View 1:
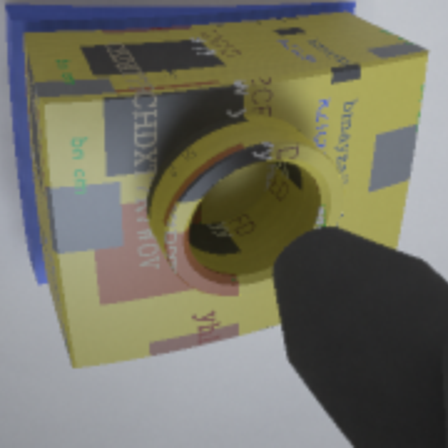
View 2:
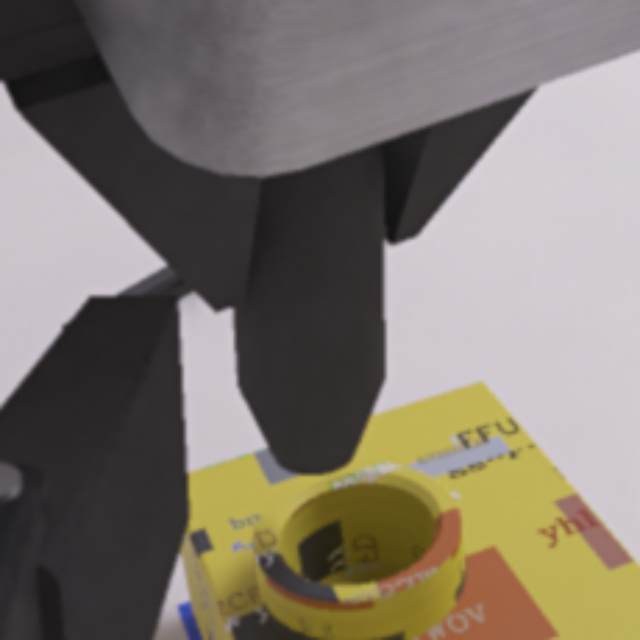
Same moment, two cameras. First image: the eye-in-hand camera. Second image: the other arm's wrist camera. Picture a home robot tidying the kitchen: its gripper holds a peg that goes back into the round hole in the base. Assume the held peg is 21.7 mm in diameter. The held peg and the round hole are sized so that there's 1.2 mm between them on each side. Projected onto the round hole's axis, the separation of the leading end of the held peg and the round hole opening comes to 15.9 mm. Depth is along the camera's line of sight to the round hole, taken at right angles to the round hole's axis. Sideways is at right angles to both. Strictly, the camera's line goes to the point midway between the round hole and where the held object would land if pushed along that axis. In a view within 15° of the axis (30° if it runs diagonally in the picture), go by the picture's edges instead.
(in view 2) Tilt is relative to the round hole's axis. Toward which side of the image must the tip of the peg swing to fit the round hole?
Right
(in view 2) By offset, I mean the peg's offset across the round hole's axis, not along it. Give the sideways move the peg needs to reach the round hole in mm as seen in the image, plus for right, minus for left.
+4.7 mm
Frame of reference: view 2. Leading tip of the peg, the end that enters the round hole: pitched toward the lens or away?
Toward the lens
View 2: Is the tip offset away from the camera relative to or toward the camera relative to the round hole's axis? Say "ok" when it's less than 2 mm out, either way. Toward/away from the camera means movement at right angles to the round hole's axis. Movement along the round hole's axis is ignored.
ok
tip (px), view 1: (311, 258)
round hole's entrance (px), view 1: (260, 225)
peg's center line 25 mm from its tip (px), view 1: (420, 380)
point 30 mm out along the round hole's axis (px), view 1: (364, 341)
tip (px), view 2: (314, 451)
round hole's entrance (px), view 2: (356, 525)
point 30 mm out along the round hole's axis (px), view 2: (335, 361)
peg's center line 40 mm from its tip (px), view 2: (305, 205)
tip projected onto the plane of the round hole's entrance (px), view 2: (327, 536)
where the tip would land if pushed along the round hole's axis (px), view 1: (261, 202)
